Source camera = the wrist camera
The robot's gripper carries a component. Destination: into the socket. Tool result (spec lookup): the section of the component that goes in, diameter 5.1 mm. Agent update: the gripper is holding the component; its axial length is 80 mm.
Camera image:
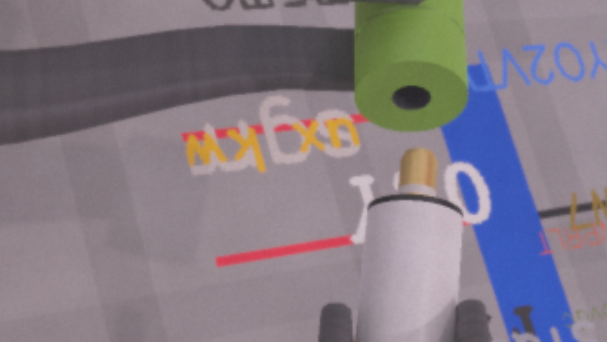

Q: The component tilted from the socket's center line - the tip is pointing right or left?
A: right

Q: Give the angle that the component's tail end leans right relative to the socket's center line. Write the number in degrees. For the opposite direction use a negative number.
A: -6

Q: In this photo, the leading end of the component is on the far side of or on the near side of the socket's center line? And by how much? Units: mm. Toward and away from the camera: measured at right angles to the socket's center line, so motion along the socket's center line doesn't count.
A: near side, 3.3 mm

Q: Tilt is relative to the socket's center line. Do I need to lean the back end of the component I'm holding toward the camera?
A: Yes.

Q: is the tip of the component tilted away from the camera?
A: no
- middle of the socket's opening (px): (411, 98)
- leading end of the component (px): (419, 153)
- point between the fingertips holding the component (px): (403, 328)
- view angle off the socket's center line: 52°
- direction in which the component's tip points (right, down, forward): [0.07, -0.95, 0.29]
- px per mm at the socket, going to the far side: 4.3
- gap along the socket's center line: 12.1 mm
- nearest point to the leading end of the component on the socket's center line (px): (413, 167)
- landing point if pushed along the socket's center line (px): (417, 83)
